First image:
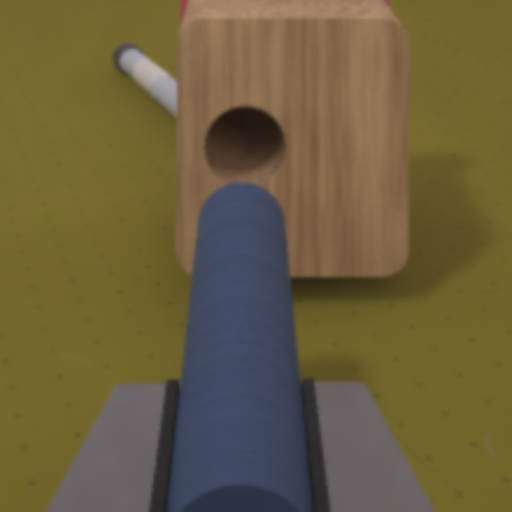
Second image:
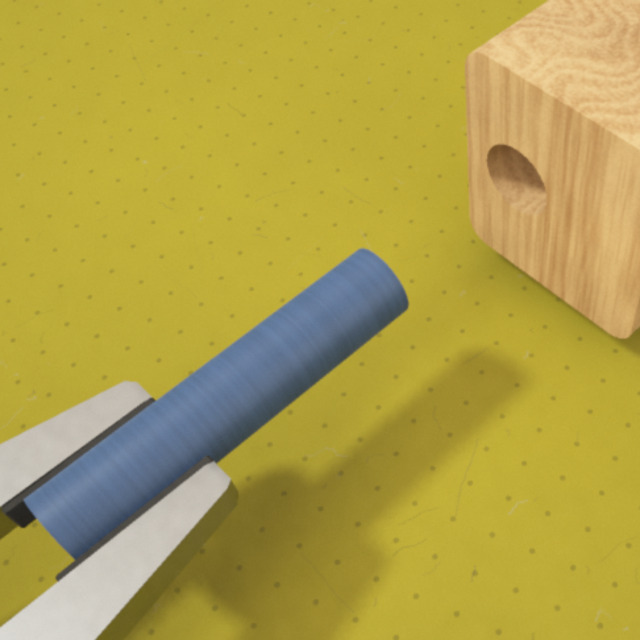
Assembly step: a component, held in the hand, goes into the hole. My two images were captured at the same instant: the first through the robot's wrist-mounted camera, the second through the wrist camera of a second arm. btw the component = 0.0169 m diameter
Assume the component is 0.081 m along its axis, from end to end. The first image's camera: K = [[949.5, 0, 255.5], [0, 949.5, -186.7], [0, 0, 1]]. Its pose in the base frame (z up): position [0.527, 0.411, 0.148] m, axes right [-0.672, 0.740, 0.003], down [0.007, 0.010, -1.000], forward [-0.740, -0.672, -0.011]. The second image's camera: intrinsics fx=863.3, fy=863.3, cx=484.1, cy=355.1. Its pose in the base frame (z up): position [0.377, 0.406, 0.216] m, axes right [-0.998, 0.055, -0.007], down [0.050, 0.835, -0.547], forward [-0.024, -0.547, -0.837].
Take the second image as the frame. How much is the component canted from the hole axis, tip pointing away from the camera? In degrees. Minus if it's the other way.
0
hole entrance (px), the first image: [245, 146]
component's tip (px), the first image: [241, 225]
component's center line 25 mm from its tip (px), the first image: [241, 293]
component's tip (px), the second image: [382, 280]
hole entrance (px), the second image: [516, 180]
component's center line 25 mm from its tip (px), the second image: [293, 349]
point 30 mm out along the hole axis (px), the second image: [425, 251]
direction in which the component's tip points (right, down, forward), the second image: [0.69, -0.61, 0.39]
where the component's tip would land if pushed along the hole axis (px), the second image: [513, 178]
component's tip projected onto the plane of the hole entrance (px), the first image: [241, 145]
